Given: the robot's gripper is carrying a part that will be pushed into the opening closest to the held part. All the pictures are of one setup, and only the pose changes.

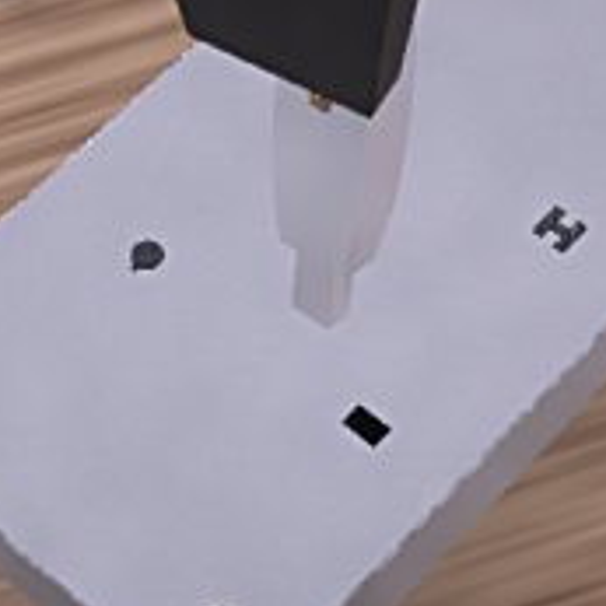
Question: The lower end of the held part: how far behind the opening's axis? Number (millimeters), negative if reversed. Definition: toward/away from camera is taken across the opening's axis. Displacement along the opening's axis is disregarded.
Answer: -5
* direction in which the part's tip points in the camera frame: [-0.05, 0.60, 0.80]

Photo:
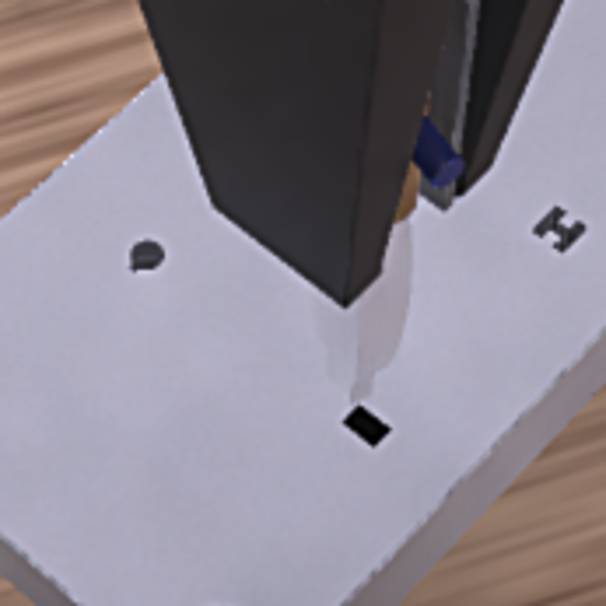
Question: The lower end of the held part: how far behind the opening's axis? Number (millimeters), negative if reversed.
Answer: 1
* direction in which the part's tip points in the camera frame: [0.02, 0.41, 0.91]

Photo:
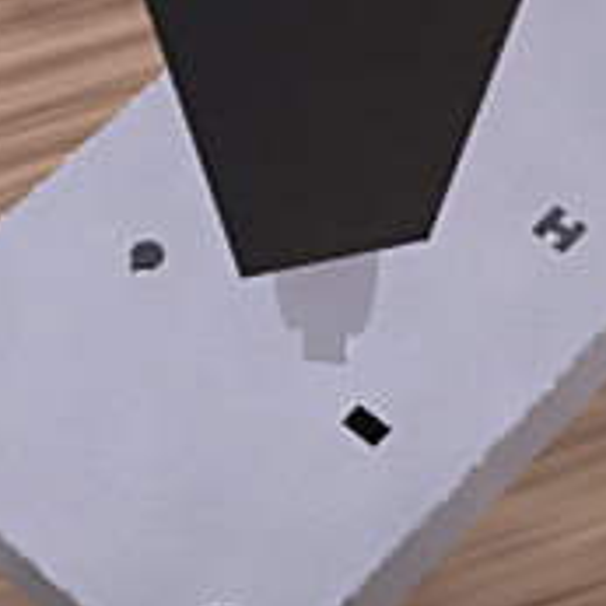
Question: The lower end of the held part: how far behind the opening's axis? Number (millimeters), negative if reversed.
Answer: 0
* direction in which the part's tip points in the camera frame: [0.03, 0.39, 0.92]

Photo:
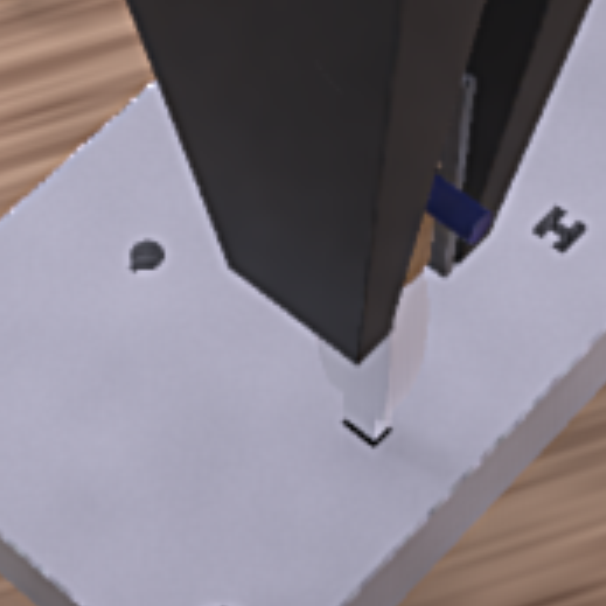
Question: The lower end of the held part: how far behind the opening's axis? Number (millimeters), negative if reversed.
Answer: 0
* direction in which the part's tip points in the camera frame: [0.04, 0.37, 0.93]

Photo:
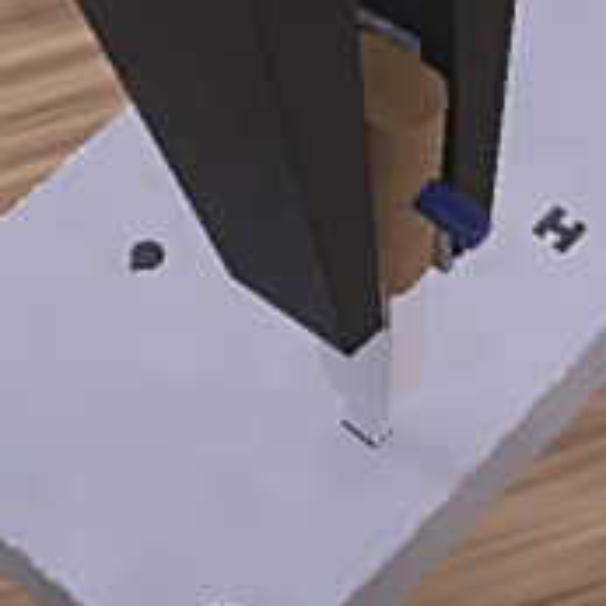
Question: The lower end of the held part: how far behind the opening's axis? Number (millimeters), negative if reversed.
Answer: 0
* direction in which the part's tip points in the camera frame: [0.04, 0.37, 0.93]

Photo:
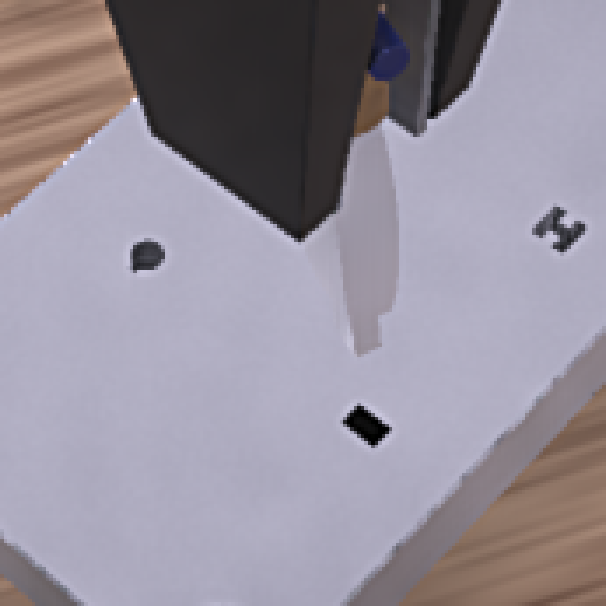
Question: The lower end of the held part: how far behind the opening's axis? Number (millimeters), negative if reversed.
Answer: -3
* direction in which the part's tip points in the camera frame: [0.12, 0.43, 0.90]

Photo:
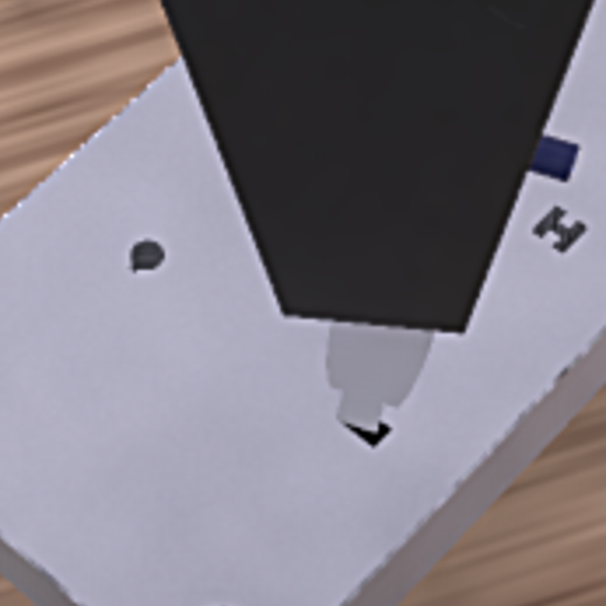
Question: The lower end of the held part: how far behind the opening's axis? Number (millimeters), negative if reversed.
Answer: -2
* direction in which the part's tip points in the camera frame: [-0.08, 0.40, 0.91]

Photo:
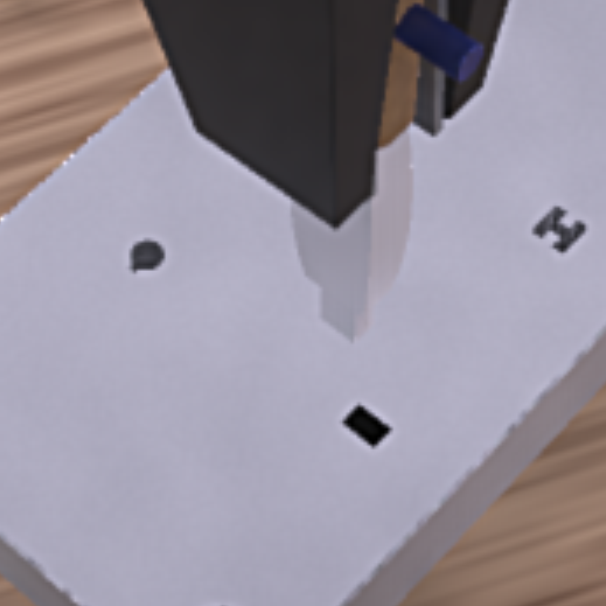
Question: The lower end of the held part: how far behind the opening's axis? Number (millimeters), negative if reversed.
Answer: 2
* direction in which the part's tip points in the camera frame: [0.03, 0.39, 0.92]
